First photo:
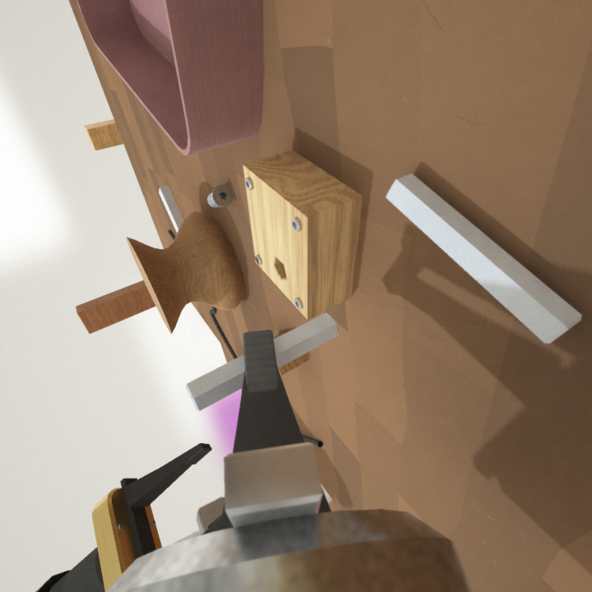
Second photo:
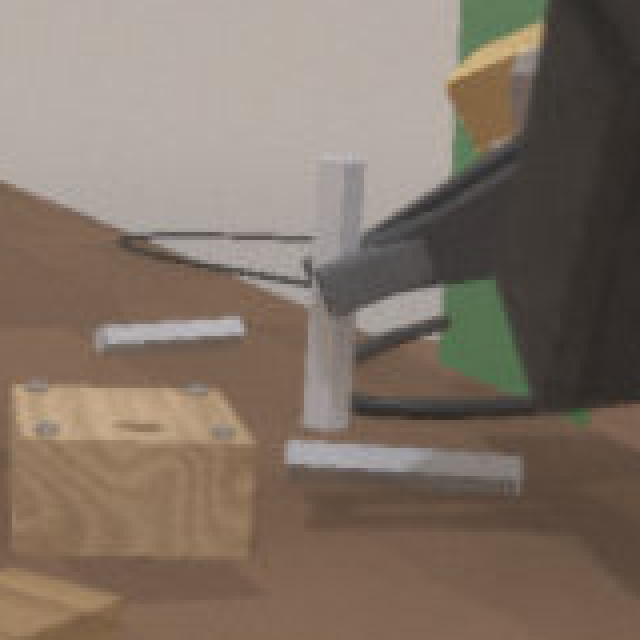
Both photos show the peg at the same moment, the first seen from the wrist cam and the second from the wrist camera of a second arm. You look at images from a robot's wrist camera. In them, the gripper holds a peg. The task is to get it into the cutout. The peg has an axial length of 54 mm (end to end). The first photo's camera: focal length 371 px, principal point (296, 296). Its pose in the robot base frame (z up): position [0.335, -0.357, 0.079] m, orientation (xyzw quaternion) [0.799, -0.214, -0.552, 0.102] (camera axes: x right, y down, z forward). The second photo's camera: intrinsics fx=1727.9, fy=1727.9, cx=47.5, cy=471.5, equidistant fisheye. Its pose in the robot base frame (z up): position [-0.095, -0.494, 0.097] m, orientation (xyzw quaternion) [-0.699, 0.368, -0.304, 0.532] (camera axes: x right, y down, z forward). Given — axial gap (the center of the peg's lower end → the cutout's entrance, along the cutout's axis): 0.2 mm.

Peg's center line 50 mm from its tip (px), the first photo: (202, 392)
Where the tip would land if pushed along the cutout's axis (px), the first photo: (332, 323)
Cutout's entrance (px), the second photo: (140, 425)

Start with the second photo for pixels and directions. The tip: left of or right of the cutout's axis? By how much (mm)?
Right, 36.2 mm
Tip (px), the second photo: (324, 428)
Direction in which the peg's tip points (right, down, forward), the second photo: [-0.03, 0.97, 0.24]
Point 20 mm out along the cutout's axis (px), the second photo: (144, 324)

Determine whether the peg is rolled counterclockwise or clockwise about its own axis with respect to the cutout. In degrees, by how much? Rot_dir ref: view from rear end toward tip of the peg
Clockwise, 3°
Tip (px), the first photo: (332, 323)
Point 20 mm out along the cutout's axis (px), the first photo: (237, 287)

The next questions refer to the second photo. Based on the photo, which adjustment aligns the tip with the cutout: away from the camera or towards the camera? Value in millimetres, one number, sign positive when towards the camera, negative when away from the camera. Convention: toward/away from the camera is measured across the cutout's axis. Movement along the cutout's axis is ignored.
6.7

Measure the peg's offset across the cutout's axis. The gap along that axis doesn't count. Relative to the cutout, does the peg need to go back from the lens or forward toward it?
Forward toward the lens, 6.7 mm.
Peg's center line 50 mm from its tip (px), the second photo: (339, 176)
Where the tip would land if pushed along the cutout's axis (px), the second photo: (324, 429)
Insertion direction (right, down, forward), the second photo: [-0.03, 0.97, 0.25]
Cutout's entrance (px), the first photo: (279, 269)
